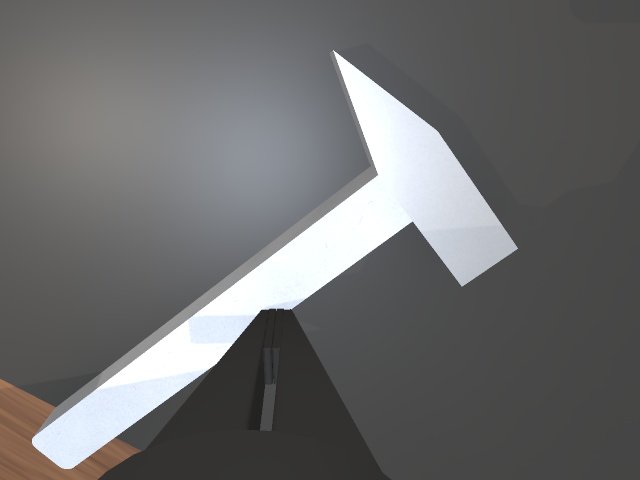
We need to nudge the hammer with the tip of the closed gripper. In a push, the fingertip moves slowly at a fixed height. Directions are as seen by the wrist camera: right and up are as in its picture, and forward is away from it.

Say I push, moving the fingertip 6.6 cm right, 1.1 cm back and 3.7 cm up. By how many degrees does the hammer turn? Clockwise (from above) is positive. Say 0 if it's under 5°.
-35

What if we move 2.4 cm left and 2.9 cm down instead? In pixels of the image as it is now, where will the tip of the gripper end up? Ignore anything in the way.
[203, 412]

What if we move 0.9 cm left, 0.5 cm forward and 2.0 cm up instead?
[252, 262]
